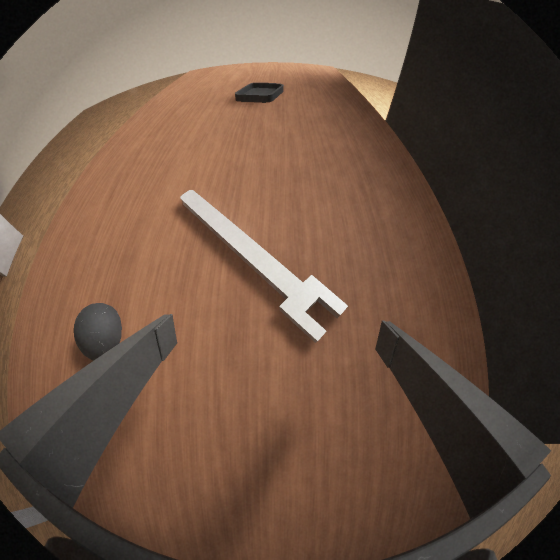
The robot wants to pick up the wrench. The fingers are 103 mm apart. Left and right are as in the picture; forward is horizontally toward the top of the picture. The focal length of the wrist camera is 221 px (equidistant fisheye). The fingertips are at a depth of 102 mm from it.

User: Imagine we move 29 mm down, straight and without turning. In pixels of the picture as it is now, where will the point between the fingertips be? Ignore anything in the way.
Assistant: [276, 344]

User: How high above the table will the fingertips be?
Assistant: 20 mm

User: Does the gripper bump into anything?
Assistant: No

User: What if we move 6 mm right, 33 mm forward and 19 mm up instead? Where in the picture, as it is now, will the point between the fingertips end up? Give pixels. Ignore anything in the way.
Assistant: [290, 255]

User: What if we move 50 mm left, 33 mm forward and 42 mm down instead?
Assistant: [206, 298]

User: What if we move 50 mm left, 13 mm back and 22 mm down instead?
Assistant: [190, 360]

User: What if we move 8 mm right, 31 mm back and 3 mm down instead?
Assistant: [293, 401]

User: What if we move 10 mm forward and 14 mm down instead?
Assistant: [276, 322]

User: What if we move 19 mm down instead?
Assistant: [276, 341]

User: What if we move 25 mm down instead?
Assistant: [276, 343]

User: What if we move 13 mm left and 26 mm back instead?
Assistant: [247, 390]
